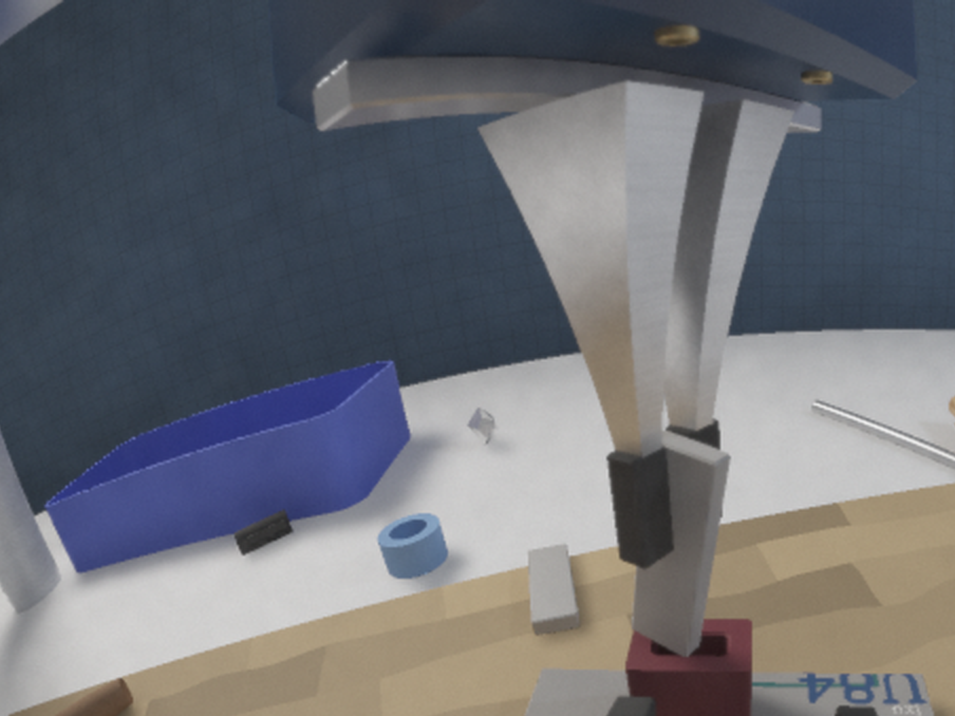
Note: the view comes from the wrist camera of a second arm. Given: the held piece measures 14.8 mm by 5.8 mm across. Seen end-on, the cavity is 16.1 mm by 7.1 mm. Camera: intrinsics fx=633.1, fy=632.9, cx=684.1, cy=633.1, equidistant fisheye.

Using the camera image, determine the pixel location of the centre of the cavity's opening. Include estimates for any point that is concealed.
(690, 643)
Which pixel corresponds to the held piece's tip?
(664, 637)
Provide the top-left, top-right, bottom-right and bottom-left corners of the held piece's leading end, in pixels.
(633, 629), (645, 618), (697, 645), (685, 657)
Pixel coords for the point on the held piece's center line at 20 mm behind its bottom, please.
(674, 562)
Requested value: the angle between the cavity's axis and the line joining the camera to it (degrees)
50
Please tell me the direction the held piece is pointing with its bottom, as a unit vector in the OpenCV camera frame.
[-0.11, 0.75, 0.65]
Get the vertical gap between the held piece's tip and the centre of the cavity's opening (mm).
1.7
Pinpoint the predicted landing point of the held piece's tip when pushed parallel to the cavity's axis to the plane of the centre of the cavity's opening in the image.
(665, 643)
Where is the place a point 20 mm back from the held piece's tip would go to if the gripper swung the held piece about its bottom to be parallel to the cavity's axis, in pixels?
(657, 559)
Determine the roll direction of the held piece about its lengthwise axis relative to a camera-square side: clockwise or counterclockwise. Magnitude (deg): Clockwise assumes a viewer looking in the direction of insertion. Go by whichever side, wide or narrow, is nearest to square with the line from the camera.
30° clockwise
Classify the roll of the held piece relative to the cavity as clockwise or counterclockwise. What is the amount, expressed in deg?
29° clockwise
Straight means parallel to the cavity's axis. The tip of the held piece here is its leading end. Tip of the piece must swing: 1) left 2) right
2
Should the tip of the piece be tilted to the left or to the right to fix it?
The tip should be tilted to the right.
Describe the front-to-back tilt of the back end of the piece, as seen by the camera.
Leaning toward the camera
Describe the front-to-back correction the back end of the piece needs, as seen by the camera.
Leaning away from the camera
